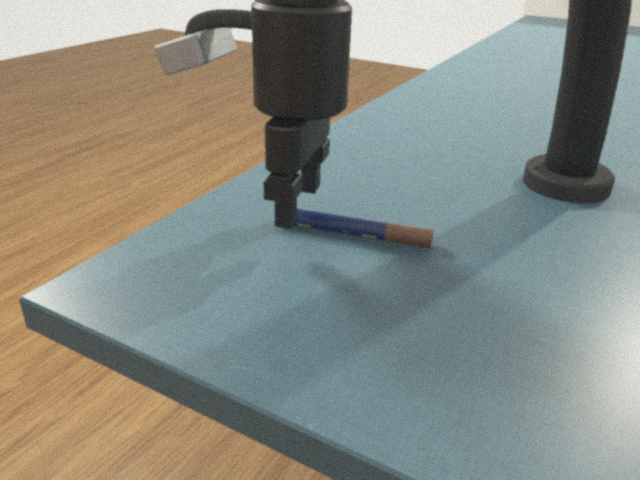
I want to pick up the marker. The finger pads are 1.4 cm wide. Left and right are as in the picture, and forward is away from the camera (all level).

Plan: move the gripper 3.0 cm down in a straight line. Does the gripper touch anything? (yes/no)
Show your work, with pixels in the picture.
Path of the gripper's tip: (298, 206) to (298, 235)
Height above the table: 2.5 cm to -0.5 cm
After 2.5 cm, a finger hits the table at (301, 215).
Answer: yes
